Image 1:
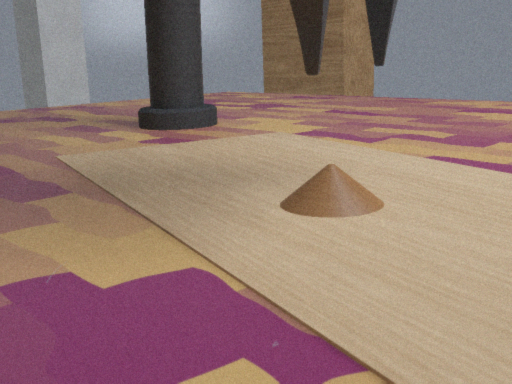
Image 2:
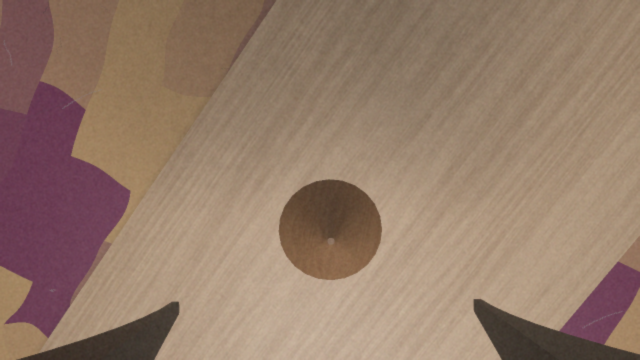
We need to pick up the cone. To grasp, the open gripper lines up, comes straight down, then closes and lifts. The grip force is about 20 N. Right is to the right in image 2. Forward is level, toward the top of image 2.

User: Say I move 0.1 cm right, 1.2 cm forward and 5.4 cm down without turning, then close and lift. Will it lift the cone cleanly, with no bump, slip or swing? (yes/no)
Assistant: no
